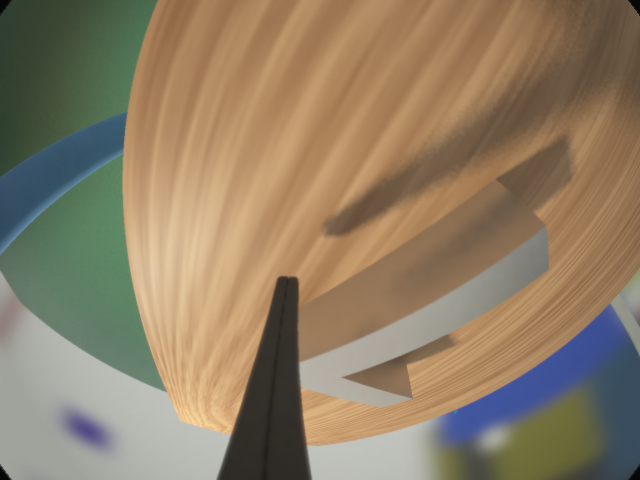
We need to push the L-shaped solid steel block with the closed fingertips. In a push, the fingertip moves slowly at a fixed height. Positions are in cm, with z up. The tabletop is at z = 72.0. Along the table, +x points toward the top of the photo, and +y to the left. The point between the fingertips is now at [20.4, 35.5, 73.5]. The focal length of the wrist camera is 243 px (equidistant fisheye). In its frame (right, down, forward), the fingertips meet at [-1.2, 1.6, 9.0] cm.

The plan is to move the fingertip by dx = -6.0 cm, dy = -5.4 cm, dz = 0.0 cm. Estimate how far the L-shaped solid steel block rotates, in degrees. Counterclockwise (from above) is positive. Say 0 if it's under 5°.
0

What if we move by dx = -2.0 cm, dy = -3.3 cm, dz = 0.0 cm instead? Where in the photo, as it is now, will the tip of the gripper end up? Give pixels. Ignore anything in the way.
[368, 311]

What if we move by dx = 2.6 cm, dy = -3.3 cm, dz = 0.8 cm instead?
[392, 240]
